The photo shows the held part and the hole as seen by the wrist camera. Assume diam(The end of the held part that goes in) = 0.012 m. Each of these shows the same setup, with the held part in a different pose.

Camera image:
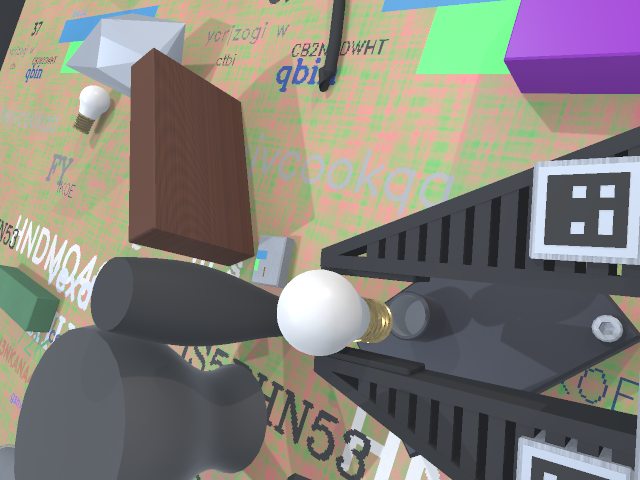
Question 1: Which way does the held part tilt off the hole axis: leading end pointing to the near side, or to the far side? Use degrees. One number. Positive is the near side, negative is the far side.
2

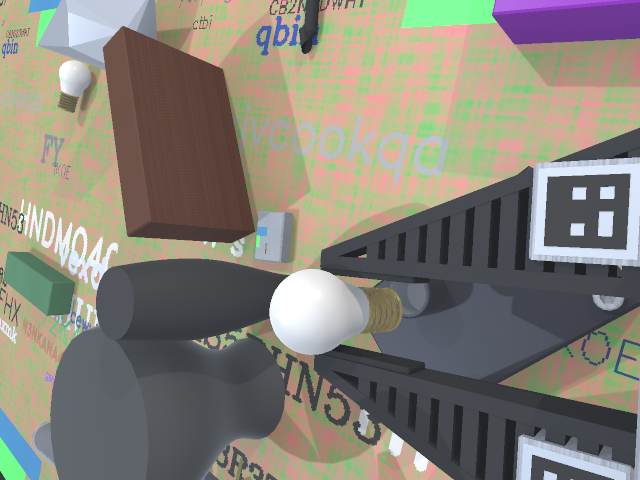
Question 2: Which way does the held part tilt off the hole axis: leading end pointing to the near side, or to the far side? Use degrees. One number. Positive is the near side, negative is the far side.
15

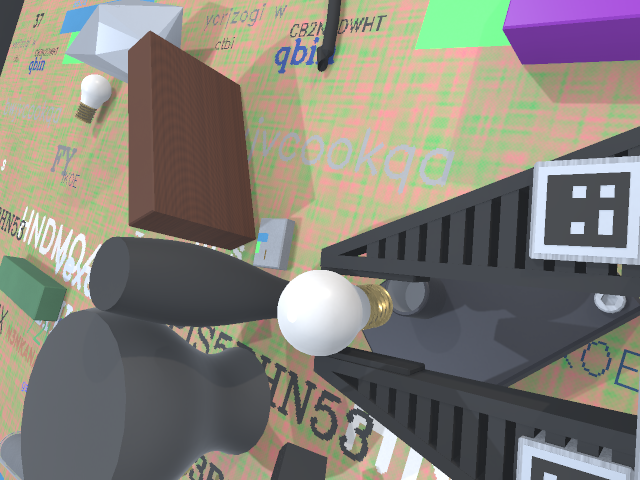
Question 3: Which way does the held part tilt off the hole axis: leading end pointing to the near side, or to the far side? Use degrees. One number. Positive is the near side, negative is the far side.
-1

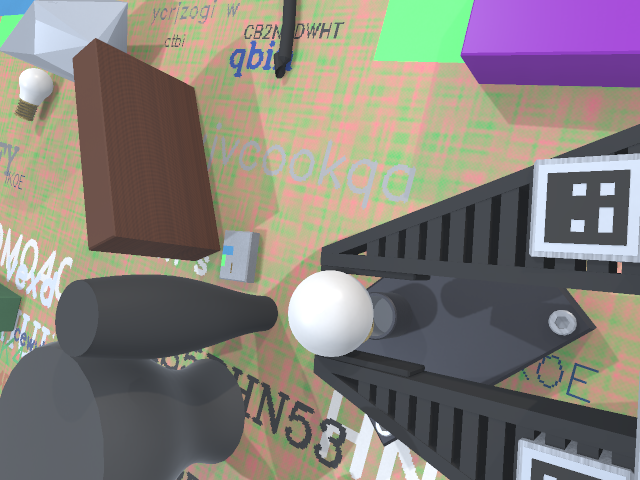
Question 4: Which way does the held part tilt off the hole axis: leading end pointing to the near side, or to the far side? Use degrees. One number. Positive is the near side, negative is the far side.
-16

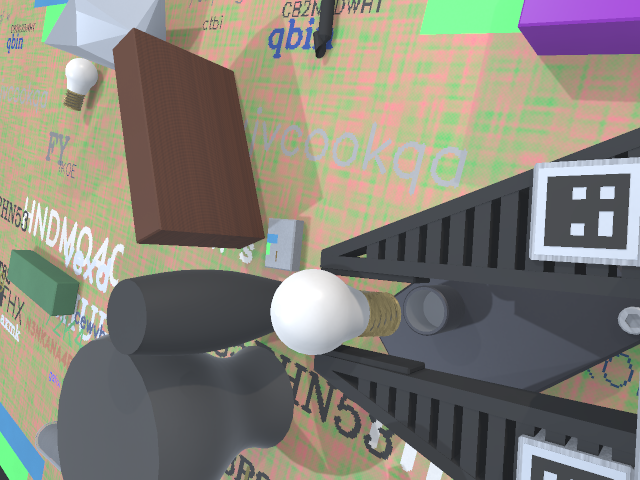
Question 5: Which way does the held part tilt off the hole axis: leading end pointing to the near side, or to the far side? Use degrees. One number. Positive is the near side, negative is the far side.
12

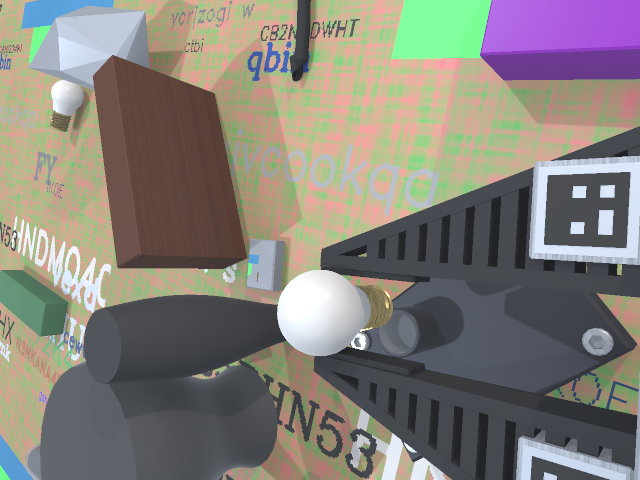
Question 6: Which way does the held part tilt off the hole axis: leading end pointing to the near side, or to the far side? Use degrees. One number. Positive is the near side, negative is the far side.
0

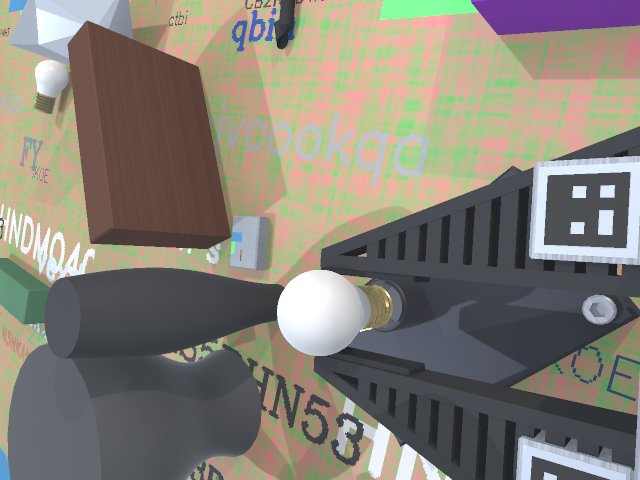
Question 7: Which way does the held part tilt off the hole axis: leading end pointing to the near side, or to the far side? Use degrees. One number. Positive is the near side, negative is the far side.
0
